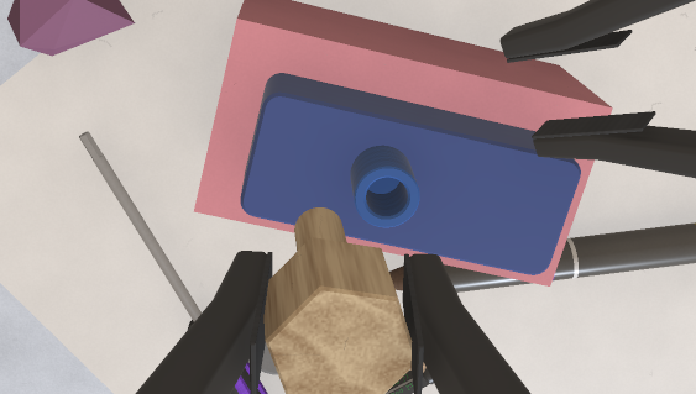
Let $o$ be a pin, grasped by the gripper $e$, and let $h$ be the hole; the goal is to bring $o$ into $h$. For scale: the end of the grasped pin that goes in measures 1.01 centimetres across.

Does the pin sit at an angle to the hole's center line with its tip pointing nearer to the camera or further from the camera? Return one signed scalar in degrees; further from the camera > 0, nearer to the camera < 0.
-3

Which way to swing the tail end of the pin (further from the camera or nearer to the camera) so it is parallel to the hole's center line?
nearer

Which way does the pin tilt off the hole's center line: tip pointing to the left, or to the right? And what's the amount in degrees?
4° left

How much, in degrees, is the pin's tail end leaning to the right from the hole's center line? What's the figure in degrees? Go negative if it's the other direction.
4

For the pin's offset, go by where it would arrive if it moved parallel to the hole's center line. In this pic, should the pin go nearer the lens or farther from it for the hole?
Farther

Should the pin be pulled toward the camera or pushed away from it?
pushed

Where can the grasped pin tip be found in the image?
(318, 229)

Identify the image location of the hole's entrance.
(387, 197)

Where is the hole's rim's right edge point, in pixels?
(407, 194)

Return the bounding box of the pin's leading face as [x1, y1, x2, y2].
[294, 207, 342, 251]

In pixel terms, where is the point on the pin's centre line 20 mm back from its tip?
(328, 278)

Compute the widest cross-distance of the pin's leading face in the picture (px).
48

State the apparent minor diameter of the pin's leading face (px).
43

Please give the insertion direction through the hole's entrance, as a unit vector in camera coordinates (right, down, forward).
[-0.05, -0.27, 0.96]

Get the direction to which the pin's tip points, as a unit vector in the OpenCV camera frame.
[-0.12, -0.30, 0.95]

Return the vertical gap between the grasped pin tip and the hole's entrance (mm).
42.7

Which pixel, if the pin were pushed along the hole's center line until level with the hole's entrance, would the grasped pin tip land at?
(314, 158)

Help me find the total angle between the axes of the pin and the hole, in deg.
4
